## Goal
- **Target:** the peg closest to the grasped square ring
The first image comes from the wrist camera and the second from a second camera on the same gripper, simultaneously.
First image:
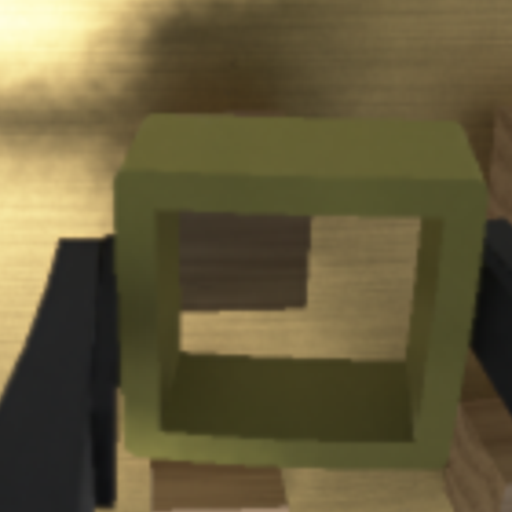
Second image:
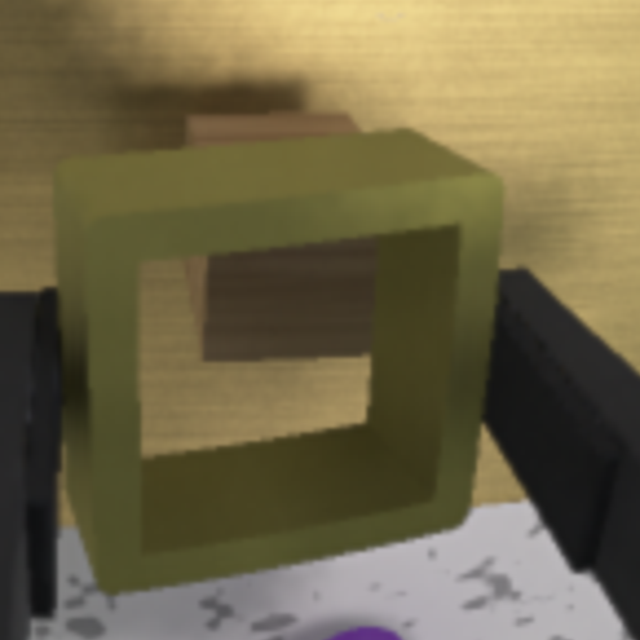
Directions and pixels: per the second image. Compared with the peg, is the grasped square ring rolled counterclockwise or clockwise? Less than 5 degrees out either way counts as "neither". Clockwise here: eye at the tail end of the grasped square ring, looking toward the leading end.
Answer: neither
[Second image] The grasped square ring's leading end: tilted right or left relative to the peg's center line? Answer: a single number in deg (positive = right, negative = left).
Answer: -11
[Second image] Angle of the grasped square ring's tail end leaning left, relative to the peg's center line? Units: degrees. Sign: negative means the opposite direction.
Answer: -11
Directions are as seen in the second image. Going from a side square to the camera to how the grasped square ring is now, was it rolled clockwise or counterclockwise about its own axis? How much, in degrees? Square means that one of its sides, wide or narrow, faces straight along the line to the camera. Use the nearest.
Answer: clockwise, 35 degrees
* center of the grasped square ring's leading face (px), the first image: (297, 260)
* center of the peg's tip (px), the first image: (232, 241)
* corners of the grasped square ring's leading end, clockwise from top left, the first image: (141, 111), (465, 119), (433, 386), (149, 374)
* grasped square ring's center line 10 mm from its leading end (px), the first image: (294, 316)
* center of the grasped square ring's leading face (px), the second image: (243, 320)
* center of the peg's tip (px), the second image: (300, 277)
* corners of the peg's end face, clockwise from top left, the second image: (209, 191), (401, 187), (383, 355), (202, 362)
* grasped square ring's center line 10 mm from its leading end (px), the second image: (286, 376)
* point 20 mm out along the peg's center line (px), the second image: (351, 406)
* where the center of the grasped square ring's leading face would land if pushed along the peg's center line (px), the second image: (233, 285)
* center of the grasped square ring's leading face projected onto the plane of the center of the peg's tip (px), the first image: (288, 235)
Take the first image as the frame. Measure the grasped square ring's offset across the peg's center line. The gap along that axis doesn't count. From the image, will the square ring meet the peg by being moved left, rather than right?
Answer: Yes
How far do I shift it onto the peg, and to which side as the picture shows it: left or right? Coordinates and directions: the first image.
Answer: 6 mm to the left
